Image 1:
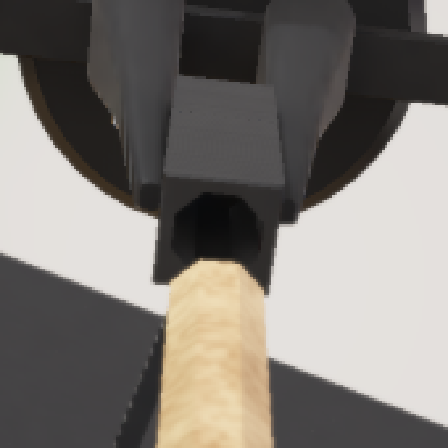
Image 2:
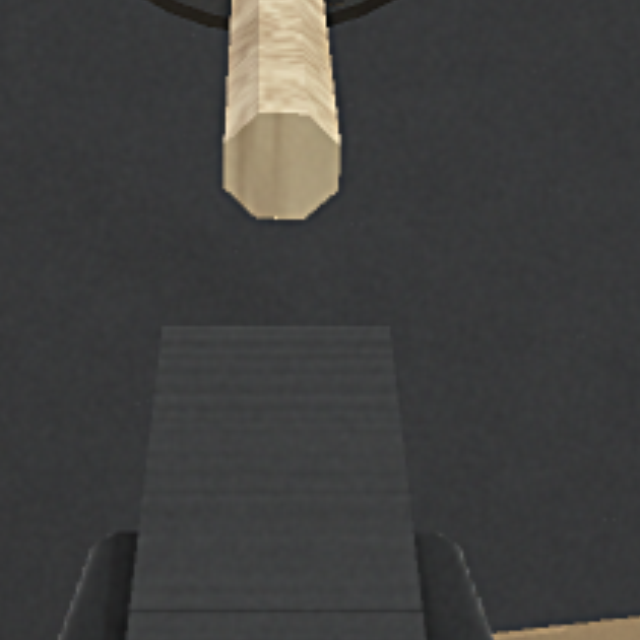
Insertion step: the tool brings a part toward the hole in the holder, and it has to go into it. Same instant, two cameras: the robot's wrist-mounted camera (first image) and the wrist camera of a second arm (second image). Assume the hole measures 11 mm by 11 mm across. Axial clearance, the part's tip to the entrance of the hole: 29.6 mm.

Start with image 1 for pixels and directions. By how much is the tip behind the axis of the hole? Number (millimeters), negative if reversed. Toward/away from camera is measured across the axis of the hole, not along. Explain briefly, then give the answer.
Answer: Image 1: tip at (215, 303), hole at (217, 236)
Image 2: tip at (281, 166), hole at (276, 416)
Let g be the gap along the axis, d the offset away from image 1's camera, and s the offset to the right in image 1
s ≈ -0.1 mm
In image 1 it looks 6.9 mm out along the axis: 0.36 g + 0.93 d = 6.9
In image 2 it looks 20.3 mm out along the axis: 0.58 g - 0.81 d + 0.08 s = 20.3
Solving: g = 29.5 mm, d = -4.0 mm
=> -4.0
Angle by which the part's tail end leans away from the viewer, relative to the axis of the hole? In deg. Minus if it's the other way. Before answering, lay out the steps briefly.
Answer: If it were straight, the part would be seen about 24° from end-on
It's seen about 27° from end-on
Its tail end leans 27 - 24 = 3° away from the viewer, so its tip points toward the viewer
=> +3
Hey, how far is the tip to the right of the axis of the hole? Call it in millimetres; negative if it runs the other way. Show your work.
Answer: Tip at (215, 303), hole at (217, 236)
Gap along the axis ≈ 29.6 mm
Pushed straight in, it lands at (217, 206)
Its miss has a component of 0.7 px to the left
Scale that way ≈ 8.18 px/mm
Offset = 0.7 / 8.18 = 0.1 mm
=> -0.1
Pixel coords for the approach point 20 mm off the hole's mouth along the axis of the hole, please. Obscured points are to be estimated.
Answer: (216, 301)
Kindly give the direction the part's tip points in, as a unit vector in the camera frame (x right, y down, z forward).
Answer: [0.01, -0.43, 0.90]
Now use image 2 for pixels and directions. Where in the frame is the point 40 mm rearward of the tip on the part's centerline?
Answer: (277, 12)
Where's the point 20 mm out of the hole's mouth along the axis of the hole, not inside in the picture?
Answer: (276, 266)
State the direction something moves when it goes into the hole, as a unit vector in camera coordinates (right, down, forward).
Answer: [0.00, 0.44, -0.90]
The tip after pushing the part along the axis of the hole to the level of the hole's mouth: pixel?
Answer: (283, 368)
